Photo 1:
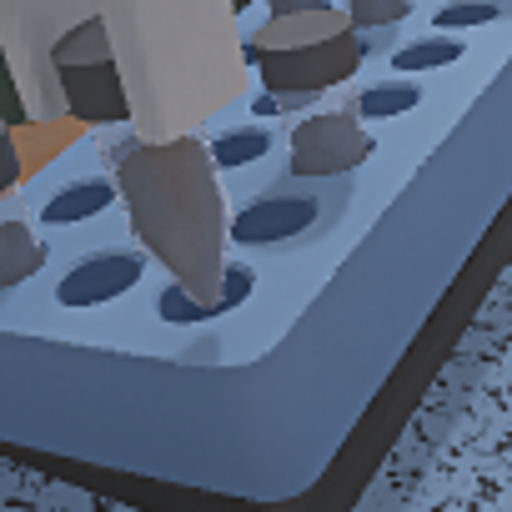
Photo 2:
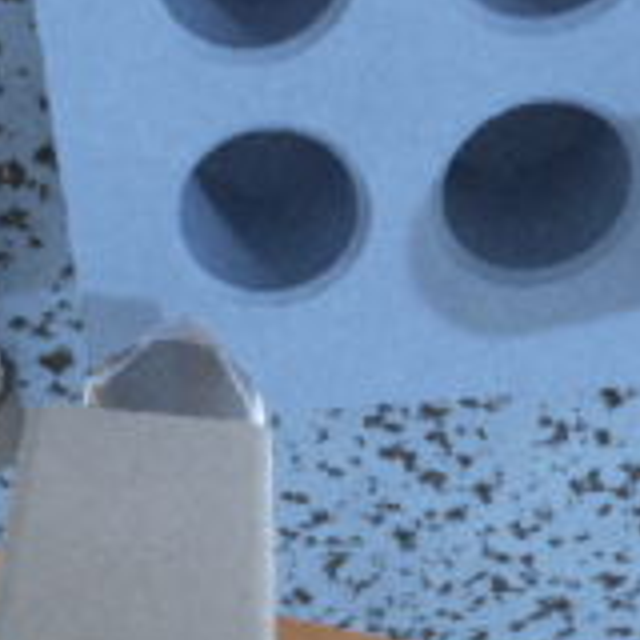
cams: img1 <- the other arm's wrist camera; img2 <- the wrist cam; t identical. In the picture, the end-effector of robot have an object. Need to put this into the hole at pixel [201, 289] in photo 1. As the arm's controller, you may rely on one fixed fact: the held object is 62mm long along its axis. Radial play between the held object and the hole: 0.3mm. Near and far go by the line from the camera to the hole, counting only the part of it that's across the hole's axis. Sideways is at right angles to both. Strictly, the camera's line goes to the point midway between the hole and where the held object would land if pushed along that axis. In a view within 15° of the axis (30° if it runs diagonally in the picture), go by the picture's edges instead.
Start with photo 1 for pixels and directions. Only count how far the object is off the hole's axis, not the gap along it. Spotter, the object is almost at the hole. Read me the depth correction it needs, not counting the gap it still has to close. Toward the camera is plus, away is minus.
-15 mm
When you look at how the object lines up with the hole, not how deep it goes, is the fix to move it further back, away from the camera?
Yes
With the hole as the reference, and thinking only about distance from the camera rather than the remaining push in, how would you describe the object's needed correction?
Further from the camera
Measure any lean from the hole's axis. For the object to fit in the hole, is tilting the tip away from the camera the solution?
No
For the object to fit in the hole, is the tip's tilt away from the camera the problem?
Yes
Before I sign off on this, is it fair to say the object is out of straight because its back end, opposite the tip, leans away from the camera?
No
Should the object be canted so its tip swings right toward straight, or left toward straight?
Left
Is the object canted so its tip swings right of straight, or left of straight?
Right
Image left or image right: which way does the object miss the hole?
Image right
